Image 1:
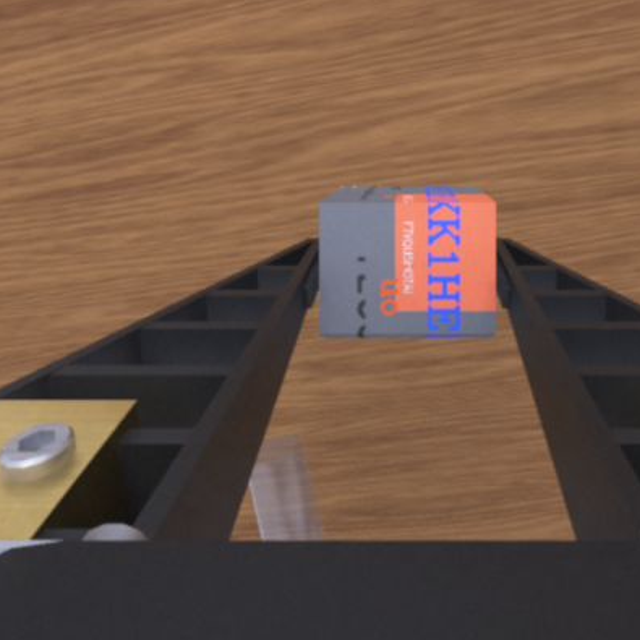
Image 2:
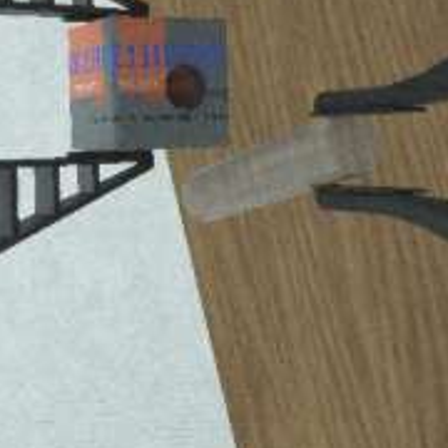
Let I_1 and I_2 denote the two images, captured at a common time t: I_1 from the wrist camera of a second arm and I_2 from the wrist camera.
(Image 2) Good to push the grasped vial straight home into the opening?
No. Swing the grasped vial's tail end 13° down in the image, pivoting on its tip. Move the grasped vial 25.7 mm up in the image and 12.3 mm farther from the camera. Then slide it straight in.
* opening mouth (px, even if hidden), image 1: (402, 307)
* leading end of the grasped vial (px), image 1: (272, 448)
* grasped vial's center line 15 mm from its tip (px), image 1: (290, 522)
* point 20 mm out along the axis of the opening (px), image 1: (402, 398)
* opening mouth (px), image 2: (186, 87)
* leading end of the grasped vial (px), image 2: (201, 196)
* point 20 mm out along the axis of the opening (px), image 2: (233, 81)
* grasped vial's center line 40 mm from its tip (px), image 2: (318, 155)
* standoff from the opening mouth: 24.3 mm
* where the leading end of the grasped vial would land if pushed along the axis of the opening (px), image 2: (146, 192)
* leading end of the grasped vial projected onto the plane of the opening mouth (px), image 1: (272, 326)
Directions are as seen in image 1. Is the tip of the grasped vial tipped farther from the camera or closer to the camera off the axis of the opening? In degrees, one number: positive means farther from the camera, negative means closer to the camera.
2
